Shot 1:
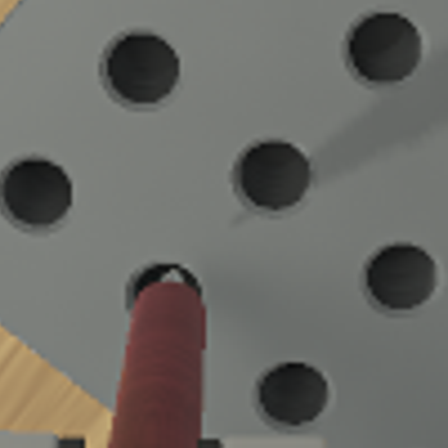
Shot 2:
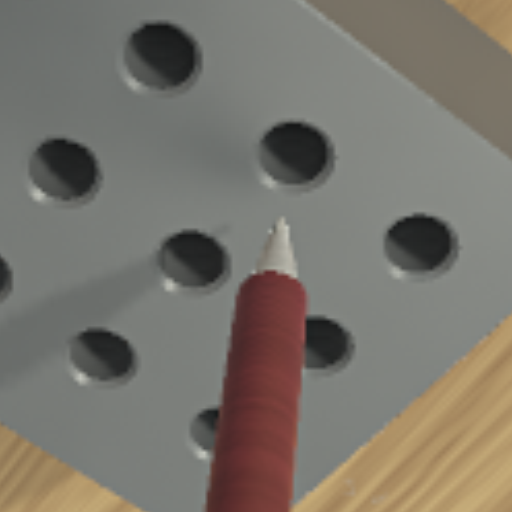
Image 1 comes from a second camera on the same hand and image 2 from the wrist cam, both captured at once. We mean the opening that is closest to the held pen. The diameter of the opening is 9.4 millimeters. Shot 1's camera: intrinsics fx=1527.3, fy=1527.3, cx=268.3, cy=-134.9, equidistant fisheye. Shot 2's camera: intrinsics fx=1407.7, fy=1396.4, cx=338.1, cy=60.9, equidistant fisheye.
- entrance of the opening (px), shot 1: (166, 298)
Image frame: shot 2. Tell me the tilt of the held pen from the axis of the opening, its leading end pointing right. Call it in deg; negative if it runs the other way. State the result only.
1
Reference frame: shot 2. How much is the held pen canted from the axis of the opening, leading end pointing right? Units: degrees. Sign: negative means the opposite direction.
1
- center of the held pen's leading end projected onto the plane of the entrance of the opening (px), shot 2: (282, 196)
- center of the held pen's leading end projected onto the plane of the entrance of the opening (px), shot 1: (176, 256)
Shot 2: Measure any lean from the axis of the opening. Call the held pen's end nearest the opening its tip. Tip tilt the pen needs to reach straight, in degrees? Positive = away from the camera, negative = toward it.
+2°
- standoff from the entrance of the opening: 6.2 mm
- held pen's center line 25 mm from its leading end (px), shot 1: (167, 336)
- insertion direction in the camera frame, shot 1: [0.00, -0.07, 1.00]
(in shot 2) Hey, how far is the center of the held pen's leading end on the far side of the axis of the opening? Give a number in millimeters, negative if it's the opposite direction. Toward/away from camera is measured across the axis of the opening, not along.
6.0
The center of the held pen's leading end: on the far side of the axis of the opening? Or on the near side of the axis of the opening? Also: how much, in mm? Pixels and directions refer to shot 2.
far side, 6.0 mm
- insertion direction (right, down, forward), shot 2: [0.00, -0.42, 0.91]
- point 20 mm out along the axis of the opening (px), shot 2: (287, 237)
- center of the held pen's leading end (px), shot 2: (281, 220)
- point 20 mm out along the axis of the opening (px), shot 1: (156, 355)
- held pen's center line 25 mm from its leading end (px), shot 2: (267, 338)
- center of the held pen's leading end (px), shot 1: (174, 272)
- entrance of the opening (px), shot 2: (292, 157)
